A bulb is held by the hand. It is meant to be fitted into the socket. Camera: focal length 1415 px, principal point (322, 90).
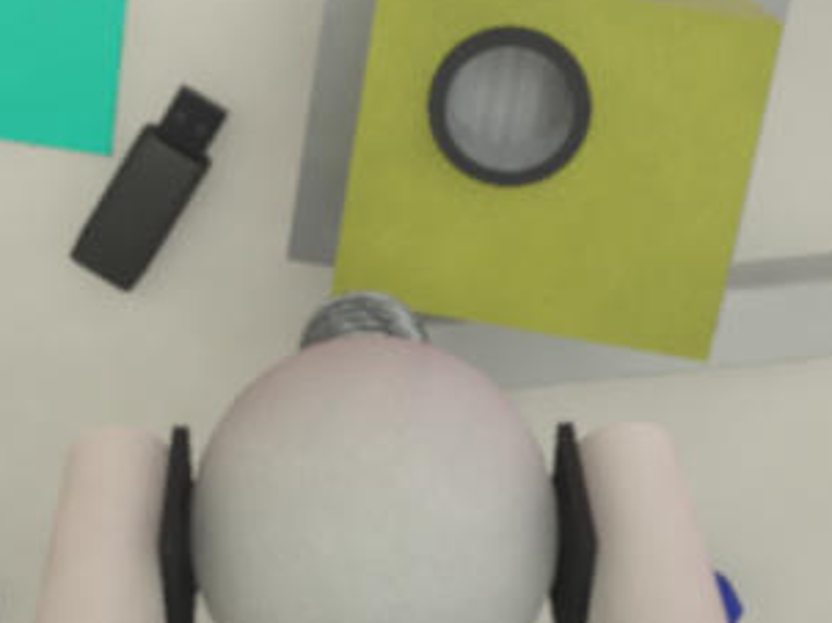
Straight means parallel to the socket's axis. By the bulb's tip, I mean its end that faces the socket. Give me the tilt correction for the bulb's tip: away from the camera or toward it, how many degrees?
Away from the camera, 4°

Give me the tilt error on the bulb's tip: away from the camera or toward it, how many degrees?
Toward the camera, 4°

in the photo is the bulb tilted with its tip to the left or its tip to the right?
left

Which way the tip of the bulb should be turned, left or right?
It should be turned to the right.

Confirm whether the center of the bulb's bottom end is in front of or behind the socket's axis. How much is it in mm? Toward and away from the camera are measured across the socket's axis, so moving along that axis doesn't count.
behind, 27.0 mm

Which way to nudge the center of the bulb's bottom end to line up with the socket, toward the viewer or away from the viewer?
toward

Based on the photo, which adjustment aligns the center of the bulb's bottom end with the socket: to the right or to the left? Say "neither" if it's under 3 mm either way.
right

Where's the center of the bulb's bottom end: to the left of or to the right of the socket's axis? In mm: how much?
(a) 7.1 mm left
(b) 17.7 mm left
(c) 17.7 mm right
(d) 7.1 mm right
b

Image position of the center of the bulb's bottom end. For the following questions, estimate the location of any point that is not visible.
(363, 346)

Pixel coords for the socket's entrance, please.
(509, 109)

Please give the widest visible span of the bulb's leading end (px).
119 px

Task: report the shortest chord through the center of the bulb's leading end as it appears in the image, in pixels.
108 px

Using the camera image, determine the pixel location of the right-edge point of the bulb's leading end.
(423, 348)

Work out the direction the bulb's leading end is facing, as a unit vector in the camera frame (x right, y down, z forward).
[0.00, -0.29, 0.96]

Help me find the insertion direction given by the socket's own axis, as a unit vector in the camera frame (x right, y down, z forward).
[0.10, -0.21, 0.97]

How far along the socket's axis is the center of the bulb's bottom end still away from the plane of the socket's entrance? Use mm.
Unclear from nearly end-on: about 12 to 32 mm. A look from the side would help.

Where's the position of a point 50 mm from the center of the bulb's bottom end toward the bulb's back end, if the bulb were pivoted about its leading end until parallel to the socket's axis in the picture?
(326, 552)

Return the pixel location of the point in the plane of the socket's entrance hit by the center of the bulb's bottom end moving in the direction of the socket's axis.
(374, 284)
